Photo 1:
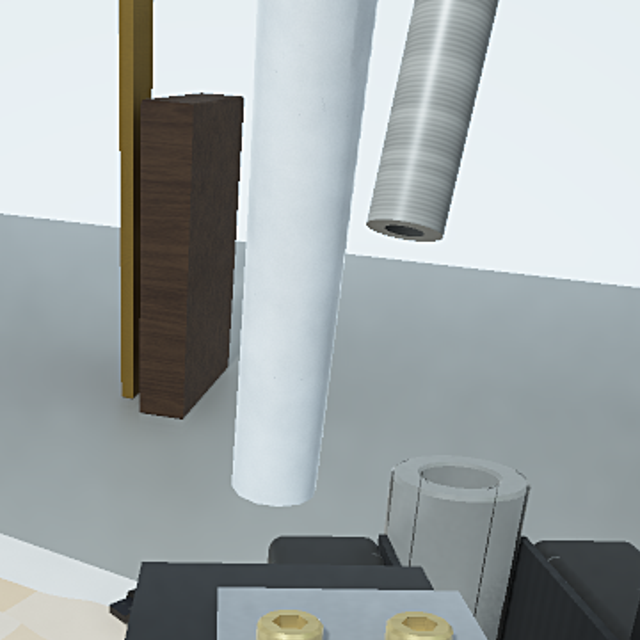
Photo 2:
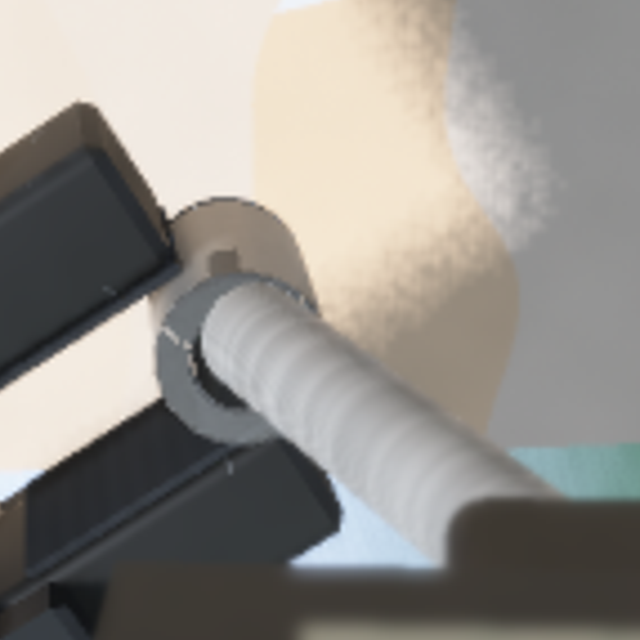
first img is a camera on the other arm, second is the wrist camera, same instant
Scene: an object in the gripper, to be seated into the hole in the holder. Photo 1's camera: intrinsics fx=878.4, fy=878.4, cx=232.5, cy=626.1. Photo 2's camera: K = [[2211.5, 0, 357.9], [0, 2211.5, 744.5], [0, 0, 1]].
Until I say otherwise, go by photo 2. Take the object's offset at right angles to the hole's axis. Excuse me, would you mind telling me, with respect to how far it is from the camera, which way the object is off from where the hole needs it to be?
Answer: Too near the camera

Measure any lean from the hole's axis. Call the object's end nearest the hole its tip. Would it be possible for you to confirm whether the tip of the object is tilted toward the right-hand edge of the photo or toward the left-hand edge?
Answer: It is tilted toward the left-hand edge.

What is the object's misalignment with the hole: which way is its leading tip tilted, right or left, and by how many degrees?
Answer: Left, 17 degrees

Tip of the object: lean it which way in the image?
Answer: Right

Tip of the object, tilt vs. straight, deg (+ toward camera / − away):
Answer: 4°
